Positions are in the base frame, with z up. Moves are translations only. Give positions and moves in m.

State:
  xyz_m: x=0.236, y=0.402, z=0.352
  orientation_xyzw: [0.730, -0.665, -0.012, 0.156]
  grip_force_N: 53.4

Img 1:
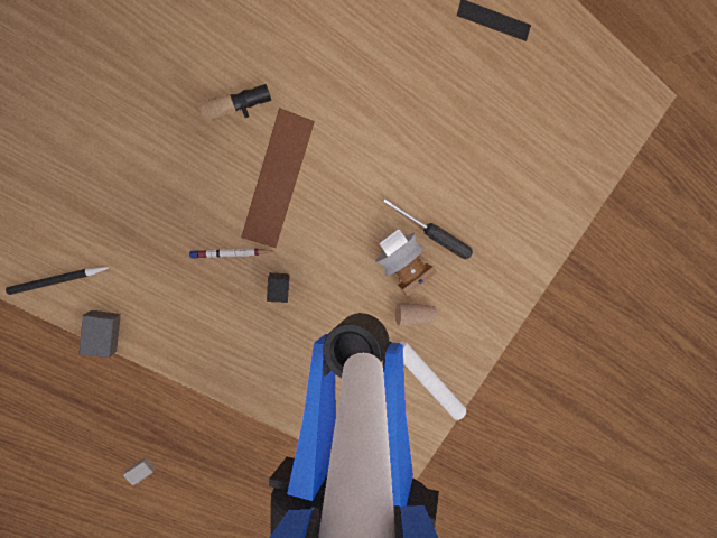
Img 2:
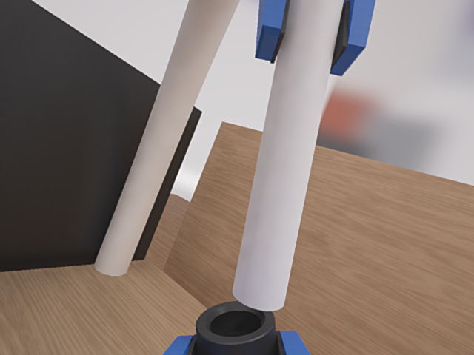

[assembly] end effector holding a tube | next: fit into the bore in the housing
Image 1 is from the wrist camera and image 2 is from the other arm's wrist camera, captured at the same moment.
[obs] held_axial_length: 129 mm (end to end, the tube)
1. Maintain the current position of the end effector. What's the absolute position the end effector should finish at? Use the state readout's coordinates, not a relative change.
x=0.236, y=0.402, z=0.352
